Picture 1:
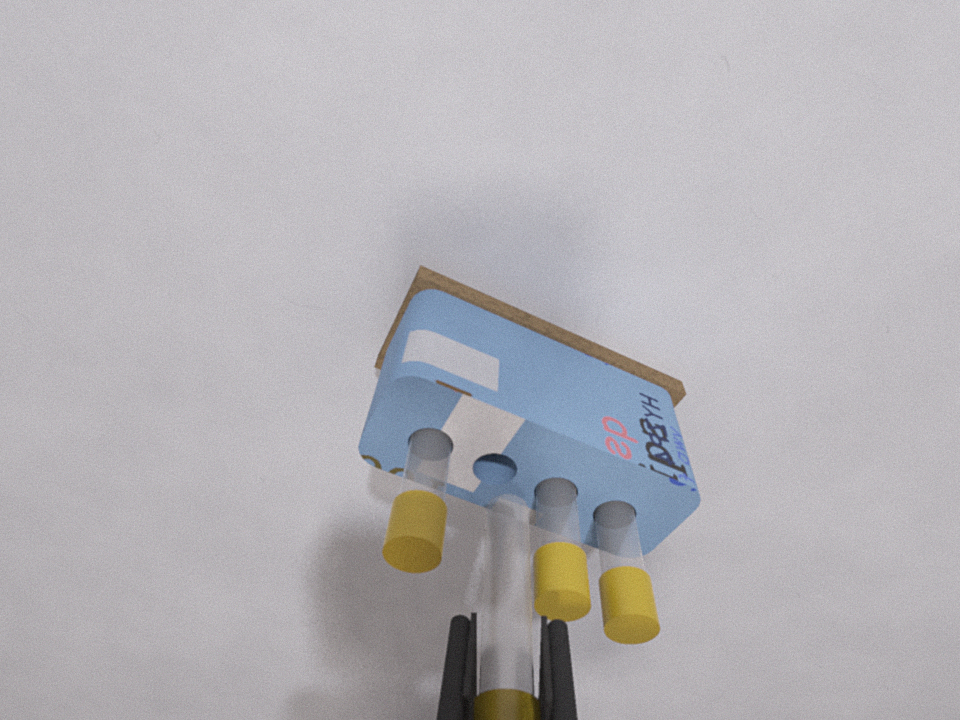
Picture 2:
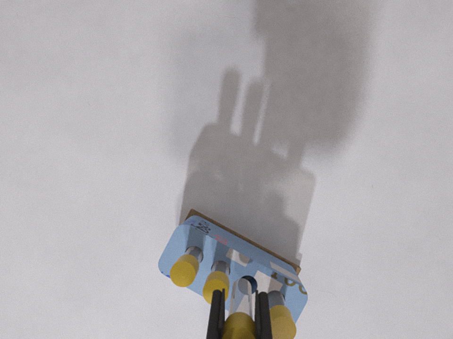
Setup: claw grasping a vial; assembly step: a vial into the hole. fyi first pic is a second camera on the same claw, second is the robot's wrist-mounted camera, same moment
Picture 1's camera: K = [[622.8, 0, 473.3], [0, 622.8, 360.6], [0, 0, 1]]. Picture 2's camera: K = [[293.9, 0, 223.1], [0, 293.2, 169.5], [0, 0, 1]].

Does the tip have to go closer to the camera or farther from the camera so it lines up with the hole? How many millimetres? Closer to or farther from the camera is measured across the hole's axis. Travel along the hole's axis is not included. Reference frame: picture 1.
1.9 mm closer
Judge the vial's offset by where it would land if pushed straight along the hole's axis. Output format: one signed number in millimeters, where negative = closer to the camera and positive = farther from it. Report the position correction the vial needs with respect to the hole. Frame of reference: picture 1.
-1.9
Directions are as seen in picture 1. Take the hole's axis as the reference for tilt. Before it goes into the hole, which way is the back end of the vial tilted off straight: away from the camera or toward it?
The back end is tilted 2° away from the camera.
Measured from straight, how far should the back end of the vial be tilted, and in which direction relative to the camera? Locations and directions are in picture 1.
2°, toward the camera
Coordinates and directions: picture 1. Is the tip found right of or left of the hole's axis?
Right
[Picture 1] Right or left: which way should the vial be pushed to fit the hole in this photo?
It should be pushed to the left.
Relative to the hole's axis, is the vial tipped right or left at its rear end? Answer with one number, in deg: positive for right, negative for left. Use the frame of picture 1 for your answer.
1
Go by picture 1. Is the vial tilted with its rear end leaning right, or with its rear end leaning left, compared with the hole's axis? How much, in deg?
1° right
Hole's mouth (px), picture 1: (494, 469)
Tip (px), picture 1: (507, 506)
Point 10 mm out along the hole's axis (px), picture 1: (492, 508)
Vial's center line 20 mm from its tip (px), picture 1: (506, 601)
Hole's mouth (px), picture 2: (247, 285)
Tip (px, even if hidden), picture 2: (241, 287)
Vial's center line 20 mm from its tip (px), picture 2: (240, 306)
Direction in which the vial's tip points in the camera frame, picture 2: [0.08, 0.05, 1.00]
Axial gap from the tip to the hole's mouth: 7.9 mm
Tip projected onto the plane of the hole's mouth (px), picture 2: (241, 280)
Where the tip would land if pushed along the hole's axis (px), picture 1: (507, 476)
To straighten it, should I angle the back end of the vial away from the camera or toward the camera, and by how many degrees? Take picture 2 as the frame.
Away from the camera, 2 degrees
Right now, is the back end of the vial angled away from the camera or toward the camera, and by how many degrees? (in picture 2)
Toward the camera, 2 degrees
